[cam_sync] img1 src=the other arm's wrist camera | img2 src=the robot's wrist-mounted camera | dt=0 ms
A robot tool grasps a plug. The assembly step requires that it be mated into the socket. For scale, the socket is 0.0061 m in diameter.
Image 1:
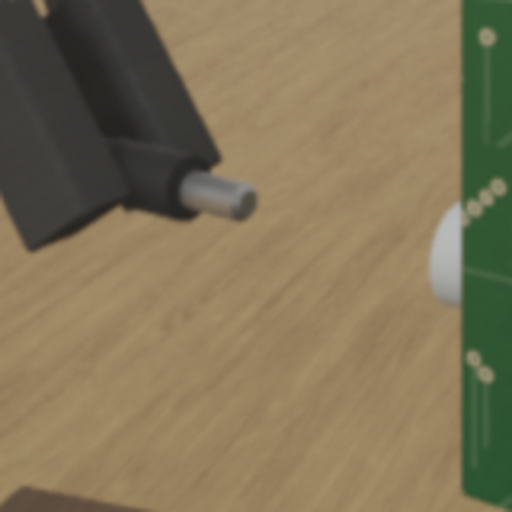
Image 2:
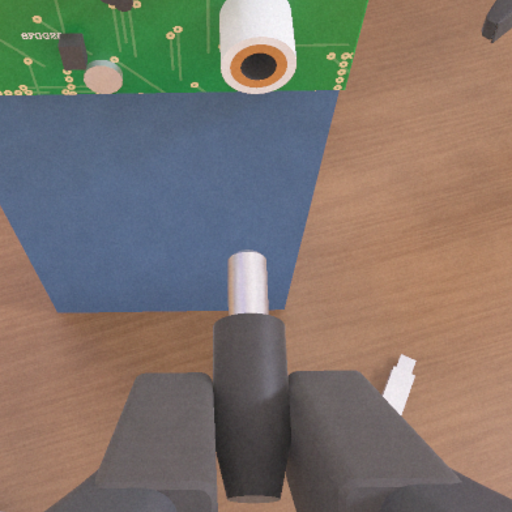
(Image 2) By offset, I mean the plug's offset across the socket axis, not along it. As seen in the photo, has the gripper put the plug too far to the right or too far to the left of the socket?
It has put it too far to the left.
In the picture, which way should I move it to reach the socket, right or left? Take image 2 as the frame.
right
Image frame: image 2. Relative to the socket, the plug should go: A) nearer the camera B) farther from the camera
A
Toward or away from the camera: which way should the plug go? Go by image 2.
Toward the camera
